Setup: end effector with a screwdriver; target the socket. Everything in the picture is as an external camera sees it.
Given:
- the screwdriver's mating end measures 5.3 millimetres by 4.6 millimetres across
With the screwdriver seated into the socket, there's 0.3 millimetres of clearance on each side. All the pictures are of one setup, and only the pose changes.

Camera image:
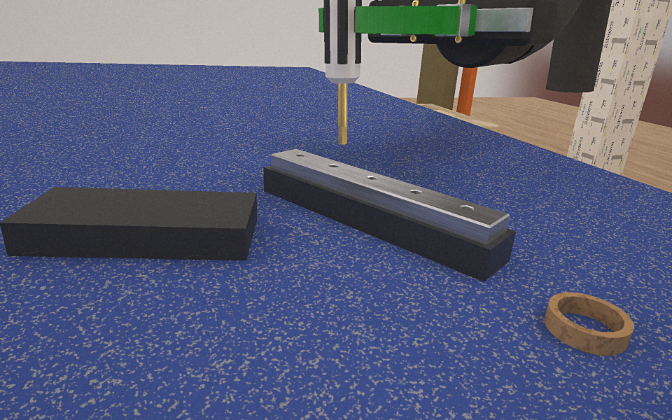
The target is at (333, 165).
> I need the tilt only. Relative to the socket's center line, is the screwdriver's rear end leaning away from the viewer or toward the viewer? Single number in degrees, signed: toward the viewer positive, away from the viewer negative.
0
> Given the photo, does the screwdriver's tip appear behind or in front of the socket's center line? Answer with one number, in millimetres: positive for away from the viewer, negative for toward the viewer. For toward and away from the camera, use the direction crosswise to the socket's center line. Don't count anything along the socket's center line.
-2.6
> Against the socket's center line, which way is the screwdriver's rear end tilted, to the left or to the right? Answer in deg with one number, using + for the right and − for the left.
-3
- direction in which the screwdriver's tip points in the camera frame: [0.00, 0.93, 0.37]

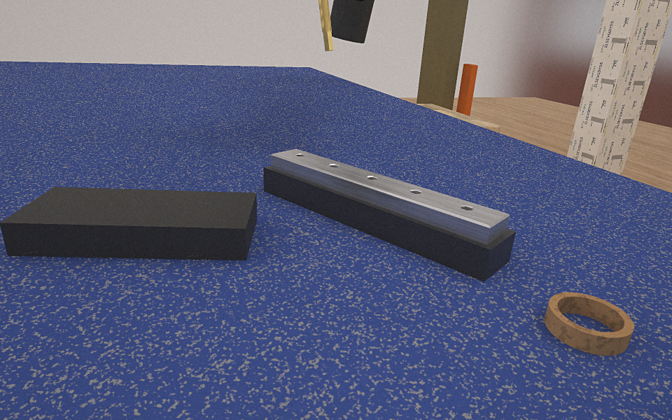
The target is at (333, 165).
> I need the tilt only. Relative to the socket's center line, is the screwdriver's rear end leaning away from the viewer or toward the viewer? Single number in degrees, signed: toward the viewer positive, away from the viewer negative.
-3
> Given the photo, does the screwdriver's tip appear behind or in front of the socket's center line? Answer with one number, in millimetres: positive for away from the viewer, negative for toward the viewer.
9.9
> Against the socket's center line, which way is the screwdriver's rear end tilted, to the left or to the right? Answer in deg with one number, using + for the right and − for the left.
-10
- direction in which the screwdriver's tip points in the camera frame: [0.12, 0.93, 0.34]

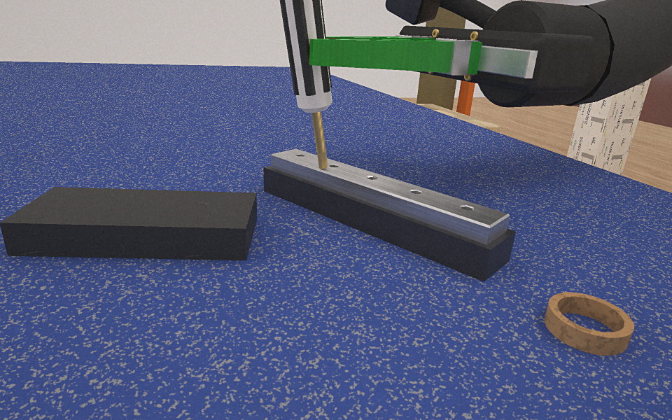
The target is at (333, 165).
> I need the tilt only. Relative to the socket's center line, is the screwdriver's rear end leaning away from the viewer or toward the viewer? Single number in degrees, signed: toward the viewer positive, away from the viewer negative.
6
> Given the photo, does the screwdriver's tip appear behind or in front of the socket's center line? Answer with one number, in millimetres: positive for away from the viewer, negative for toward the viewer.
-6.3
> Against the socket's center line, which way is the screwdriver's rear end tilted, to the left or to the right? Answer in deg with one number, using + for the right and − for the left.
-9
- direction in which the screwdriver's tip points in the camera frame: [0.11, 0.88, 0.46]

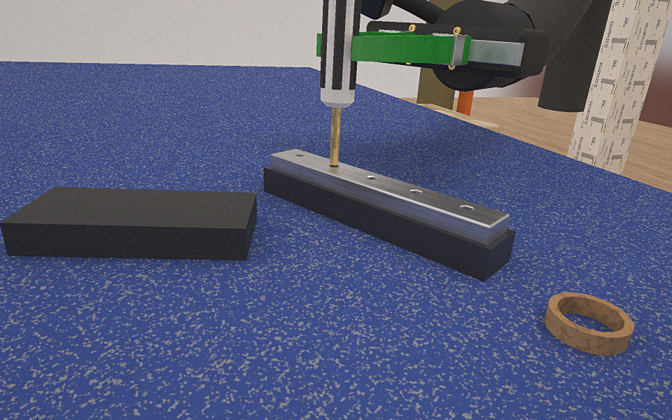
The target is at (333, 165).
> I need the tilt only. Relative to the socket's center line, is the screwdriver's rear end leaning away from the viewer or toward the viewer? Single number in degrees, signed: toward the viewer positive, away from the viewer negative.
0
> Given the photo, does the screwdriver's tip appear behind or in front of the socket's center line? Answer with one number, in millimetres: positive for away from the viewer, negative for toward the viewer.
0.0
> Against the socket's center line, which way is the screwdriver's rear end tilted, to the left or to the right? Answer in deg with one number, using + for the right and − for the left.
0
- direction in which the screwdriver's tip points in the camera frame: [-0.05, 0.92, 0.38]

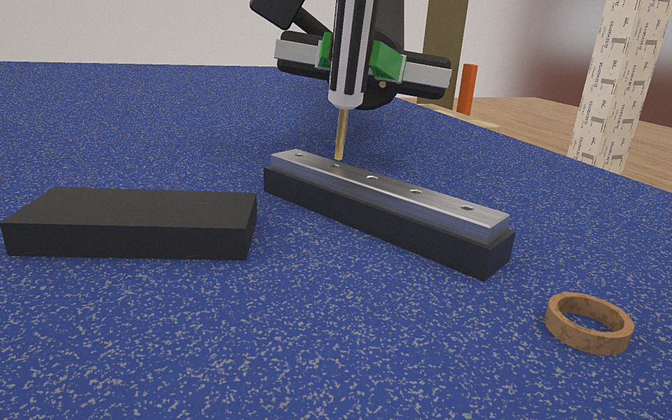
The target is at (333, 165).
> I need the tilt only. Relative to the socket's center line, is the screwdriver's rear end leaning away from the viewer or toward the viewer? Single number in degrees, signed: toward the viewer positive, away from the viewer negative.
15
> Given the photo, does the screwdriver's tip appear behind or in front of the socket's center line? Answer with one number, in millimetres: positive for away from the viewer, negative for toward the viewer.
2.9
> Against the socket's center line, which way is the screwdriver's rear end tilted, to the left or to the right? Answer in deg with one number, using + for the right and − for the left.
3
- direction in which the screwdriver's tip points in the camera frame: [-0.10, 0.79, 0.60]

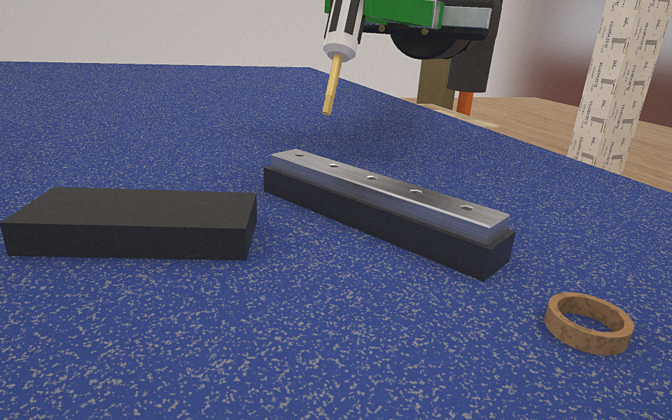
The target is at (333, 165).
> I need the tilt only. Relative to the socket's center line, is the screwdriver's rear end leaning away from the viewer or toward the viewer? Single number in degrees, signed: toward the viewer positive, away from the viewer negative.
-30
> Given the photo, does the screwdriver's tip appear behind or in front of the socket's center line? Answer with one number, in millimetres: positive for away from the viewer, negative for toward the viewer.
-5.4
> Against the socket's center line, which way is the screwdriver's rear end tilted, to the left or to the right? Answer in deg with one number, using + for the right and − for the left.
9
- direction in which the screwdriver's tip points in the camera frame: [-0.20, 0.97, -0.13]

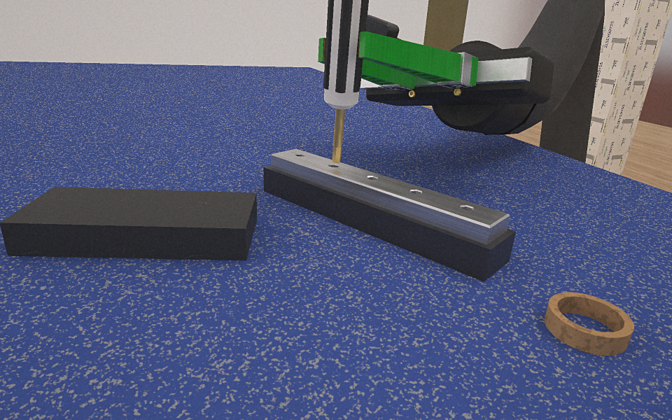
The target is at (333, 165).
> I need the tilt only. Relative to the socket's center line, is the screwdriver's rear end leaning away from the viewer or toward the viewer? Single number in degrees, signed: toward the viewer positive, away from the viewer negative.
9
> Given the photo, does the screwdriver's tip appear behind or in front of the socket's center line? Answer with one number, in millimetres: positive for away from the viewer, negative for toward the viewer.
0.4
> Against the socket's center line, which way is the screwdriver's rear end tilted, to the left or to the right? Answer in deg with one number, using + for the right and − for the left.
1
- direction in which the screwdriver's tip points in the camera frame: [-0.07, 0.85, 0.53]

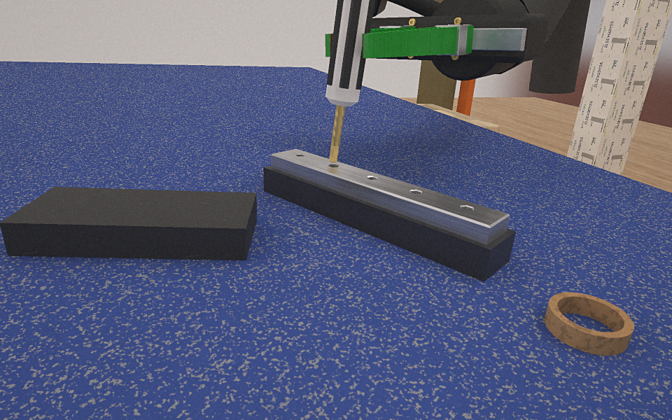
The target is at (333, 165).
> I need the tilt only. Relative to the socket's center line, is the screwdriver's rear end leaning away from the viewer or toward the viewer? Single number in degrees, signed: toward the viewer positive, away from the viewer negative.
0
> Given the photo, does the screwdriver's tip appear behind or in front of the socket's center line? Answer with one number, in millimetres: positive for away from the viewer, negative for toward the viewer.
4.0
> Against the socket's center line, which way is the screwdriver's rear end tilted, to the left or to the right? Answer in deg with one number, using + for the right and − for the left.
5
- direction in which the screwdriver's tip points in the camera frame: [-0.14, 0.91, 0.38]
